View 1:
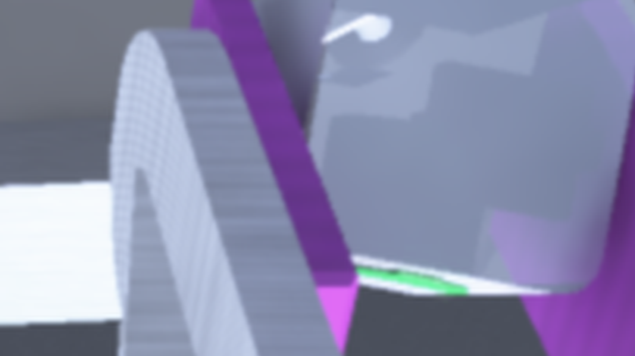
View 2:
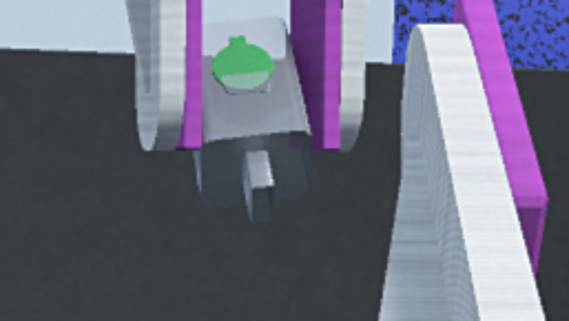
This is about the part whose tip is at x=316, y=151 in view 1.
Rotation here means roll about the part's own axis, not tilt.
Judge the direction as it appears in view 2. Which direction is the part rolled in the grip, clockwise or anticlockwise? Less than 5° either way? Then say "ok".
anticlockwise

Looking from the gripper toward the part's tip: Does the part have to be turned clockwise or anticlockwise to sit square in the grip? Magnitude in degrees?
11.3° anticlockwise

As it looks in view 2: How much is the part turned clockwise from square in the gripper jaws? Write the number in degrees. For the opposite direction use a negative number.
-11.3
